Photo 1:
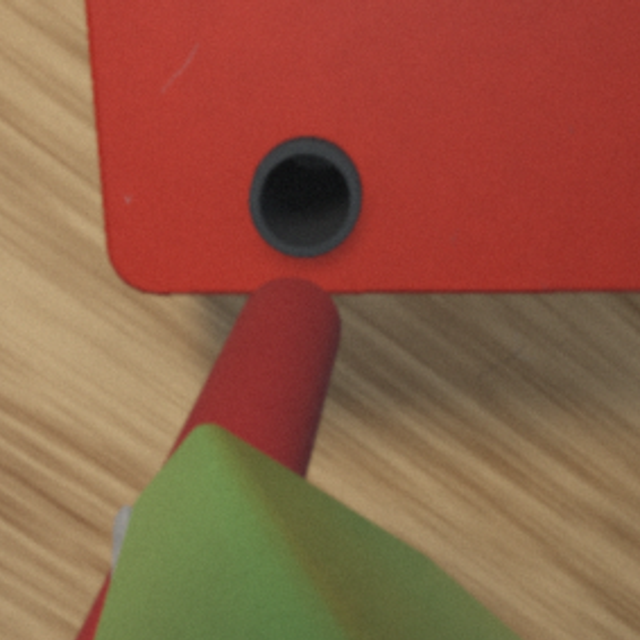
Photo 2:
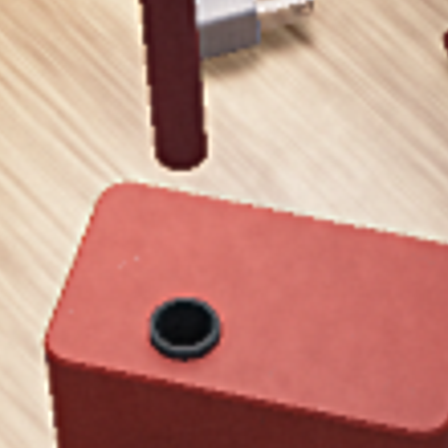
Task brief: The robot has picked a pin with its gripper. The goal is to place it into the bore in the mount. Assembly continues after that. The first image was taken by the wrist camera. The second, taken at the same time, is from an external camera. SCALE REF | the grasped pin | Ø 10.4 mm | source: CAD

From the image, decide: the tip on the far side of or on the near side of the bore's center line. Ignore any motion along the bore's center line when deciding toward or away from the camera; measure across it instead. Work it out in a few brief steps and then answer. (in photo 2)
Photo 2: tip at x=181, y=153, bore at x=184, y=324
Photo 1: tip at x=289, y=329, bore at x=304, y=201
Let g be the gap along the axis, d the offset away from photo 2's camera, and s the offset to the right in photo 2
s ≈ 1.6 mm
In photo 2 it looks 32.8 mm out along the axis: 0.63 g + 0.77 d = 32.8
In photo 1 it looks 11.9 mm out along the axis: 0.27 g - 0.84 d - 0.46 s = 11.9
Solving: g = 50.6 mm, d = 1.2 mm
=> far side
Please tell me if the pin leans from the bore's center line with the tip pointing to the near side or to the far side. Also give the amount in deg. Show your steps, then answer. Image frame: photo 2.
Tip at x=181, y=153
30 mm back along its center line: x=170, y=32
If it were straight, that would be at x=174, y=42
The difference has a component of 10.3 px to the far side
At about 3.93 px/mm, that's 10.3 / 3.93 = 2.6 mm
Its rear end leans asin(2.6 / 30) = 5° that way, so its tip points to the near side
=> 5° to the near side
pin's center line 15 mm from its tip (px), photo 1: x=271, y=378
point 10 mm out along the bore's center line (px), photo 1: x=300, y=224
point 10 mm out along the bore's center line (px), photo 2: x=182, y=292
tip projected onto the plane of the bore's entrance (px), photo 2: x=191, y=319
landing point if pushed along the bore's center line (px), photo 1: x=313, y=189
